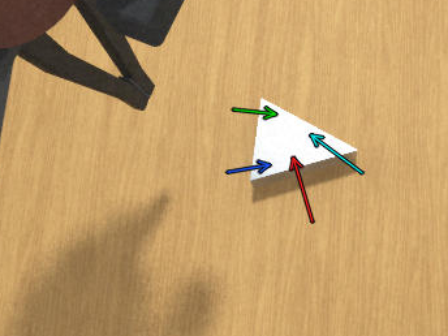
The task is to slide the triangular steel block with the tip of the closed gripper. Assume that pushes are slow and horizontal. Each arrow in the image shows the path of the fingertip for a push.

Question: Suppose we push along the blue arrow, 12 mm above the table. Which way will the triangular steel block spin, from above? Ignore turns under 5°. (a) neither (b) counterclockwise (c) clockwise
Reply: b
